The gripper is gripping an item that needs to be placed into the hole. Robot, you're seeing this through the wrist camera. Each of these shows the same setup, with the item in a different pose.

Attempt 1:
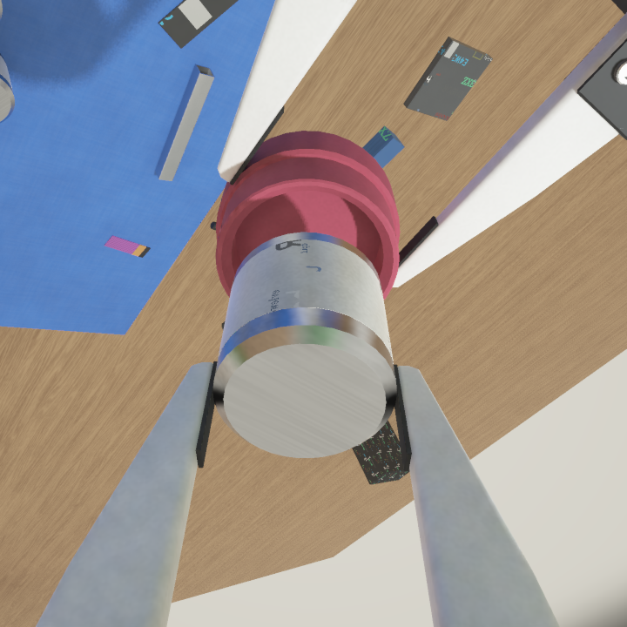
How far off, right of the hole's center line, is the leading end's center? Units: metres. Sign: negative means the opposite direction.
0.000
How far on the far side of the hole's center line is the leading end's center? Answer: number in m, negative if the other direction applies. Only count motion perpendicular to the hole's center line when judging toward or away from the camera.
0.000
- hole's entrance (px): (307, 265)
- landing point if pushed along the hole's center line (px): (307, 265)

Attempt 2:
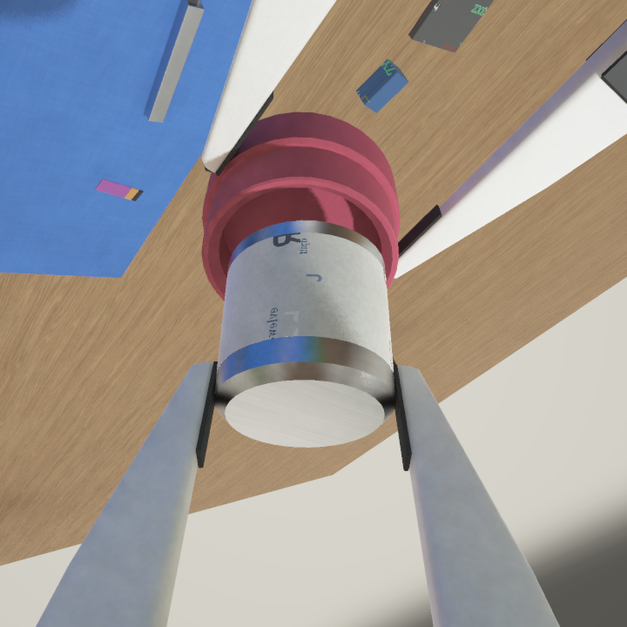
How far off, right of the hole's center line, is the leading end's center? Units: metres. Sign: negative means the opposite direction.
0.001
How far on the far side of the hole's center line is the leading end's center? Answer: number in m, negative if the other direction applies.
-0.003
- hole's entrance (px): (300, 263)
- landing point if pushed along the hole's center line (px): (307, 252)

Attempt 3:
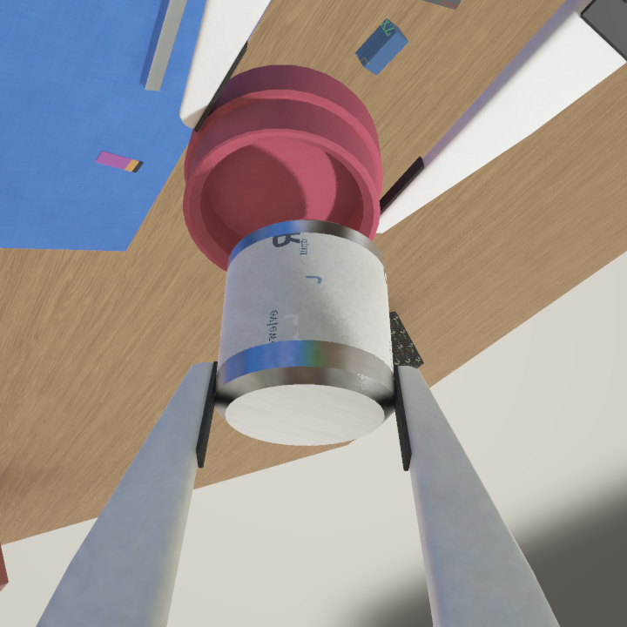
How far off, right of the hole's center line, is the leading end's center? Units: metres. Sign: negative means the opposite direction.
0.005
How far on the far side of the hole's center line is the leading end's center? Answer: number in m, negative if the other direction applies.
0.002
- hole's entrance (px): (281, 218)
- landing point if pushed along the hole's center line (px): (307, 227)

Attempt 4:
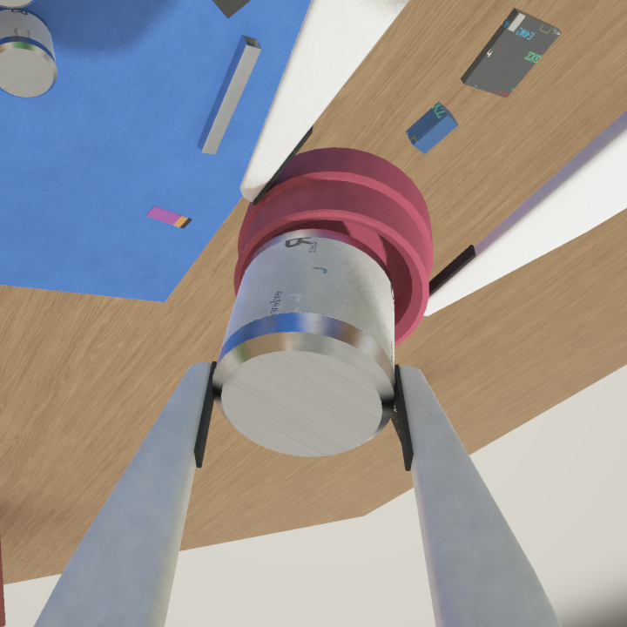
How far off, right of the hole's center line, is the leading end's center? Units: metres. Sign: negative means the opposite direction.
-0.003
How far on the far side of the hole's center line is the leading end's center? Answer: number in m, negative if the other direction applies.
-0.002
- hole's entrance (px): (329, 295)
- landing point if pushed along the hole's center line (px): (318, 286)

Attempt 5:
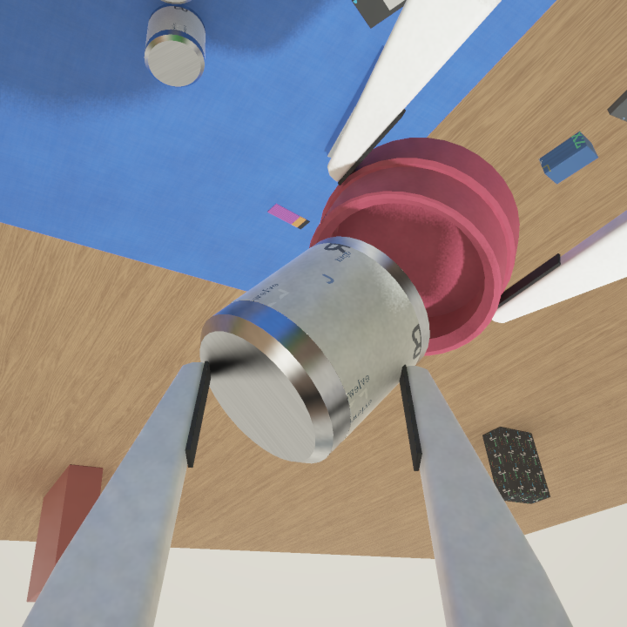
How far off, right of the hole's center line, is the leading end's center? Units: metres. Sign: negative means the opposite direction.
-0.004
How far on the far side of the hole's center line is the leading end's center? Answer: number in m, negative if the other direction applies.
0.001
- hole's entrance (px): (398, 282)
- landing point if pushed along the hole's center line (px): (378, 278)

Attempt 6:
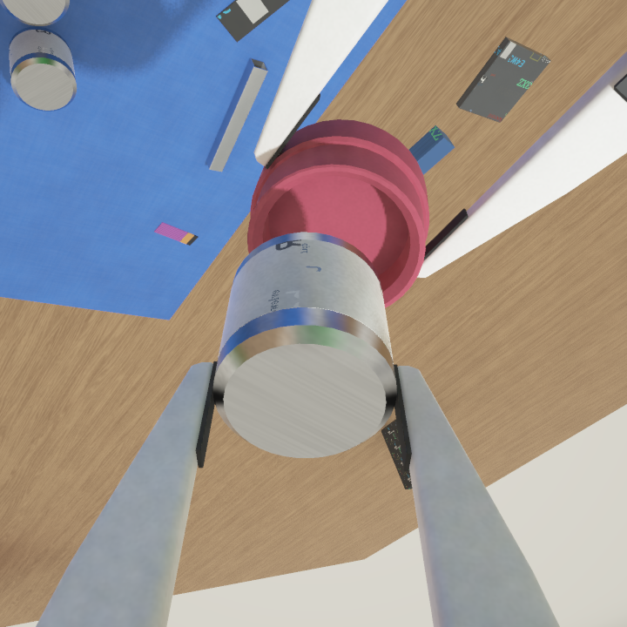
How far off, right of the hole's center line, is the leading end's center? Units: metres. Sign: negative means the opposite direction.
-0.005
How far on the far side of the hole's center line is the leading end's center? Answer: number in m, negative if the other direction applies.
0.001
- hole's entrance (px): (335, 249)
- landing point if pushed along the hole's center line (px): (314, 251)

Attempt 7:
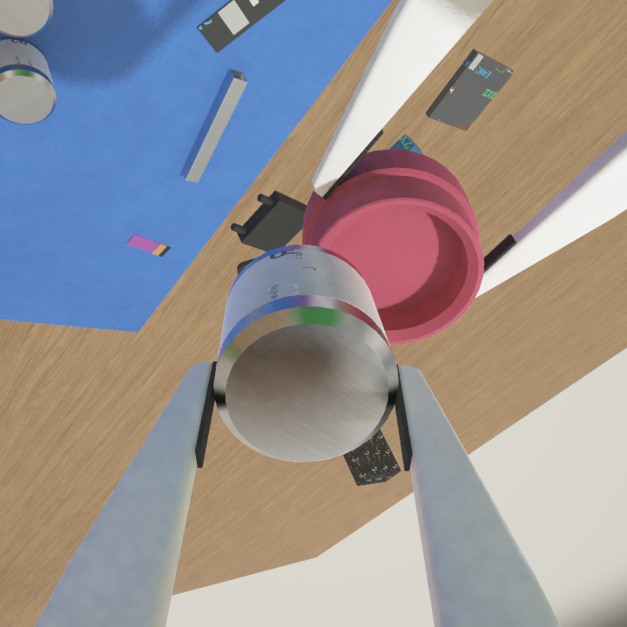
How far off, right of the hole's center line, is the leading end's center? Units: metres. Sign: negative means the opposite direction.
-0.022
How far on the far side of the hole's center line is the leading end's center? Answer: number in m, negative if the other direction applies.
-0.003
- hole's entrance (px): (395, 278)
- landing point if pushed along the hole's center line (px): (300, 274)
